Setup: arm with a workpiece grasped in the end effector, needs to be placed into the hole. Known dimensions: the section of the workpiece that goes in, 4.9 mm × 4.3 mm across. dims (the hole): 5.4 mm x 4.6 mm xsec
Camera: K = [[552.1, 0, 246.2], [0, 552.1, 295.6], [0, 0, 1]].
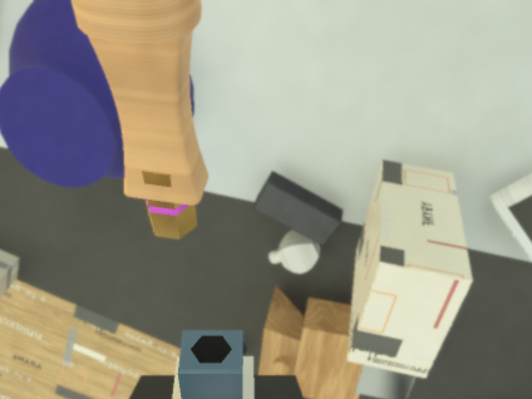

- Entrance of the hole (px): [211, 349]
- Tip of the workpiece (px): [173, 222]
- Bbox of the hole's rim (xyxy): [191, 335, 230, 363]
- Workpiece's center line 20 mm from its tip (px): [141, 24]
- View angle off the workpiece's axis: 44°
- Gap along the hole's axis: 20.9 mm
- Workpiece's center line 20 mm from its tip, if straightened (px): [148, 5]
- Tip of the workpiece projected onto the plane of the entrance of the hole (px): [188, 357]
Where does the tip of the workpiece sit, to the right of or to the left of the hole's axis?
Left
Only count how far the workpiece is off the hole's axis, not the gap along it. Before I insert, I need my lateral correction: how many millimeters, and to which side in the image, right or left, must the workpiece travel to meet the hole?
2.9 mm, right
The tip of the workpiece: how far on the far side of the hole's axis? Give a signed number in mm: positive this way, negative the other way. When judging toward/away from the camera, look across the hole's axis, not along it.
-0.9
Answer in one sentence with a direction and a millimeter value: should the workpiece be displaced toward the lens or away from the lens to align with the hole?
It should be displaced 0.9 mm away from the lens.
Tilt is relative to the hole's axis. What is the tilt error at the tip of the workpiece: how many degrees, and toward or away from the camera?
9° away from the camera
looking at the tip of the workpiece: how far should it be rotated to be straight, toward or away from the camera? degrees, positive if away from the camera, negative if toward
-9°
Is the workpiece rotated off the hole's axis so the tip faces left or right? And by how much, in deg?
Right, 2°
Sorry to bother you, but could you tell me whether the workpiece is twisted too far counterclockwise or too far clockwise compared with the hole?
Clockwise
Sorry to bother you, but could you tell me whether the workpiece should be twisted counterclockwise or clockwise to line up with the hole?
Counterclockwise
